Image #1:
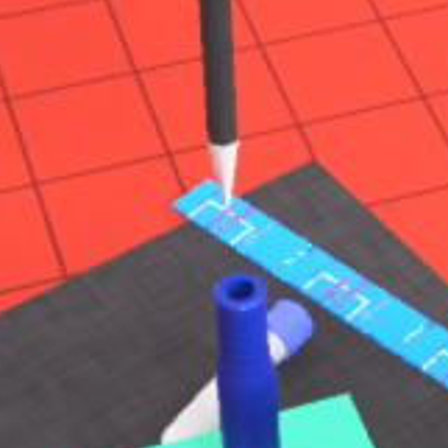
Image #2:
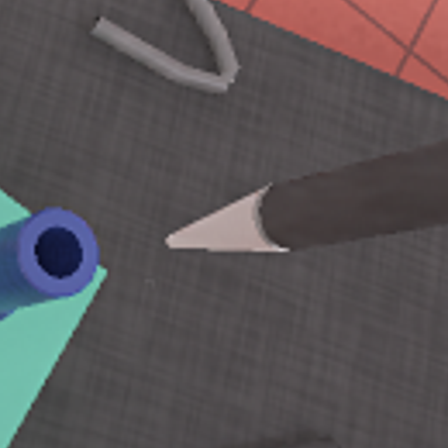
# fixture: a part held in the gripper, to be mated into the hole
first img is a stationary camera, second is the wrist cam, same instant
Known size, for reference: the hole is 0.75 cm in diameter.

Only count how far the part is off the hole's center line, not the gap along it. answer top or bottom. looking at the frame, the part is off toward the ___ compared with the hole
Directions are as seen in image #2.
bottom
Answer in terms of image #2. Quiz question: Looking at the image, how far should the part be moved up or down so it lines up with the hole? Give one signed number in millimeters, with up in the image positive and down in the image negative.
+2.9 mm
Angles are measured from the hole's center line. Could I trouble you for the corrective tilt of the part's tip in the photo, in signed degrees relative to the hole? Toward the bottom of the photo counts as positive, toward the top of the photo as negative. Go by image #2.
+2.0°
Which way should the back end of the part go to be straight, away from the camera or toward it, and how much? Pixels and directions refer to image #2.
Toward the camera, 1.8 degrees.
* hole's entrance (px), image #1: (239, 289)
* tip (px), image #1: (226, 204)
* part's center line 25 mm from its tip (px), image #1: (222, 127)
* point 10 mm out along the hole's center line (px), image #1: (237, 261)
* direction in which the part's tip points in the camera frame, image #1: [-0.03, 0.67, 0.74]
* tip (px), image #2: (171, 241)
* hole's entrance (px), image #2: (58, 252)
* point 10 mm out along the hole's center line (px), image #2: (89, 242)
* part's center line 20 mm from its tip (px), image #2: (273, 219)
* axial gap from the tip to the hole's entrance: 31.4 mm
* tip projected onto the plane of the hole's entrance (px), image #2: (62, 272)
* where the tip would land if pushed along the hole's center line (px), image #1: (233, 297)
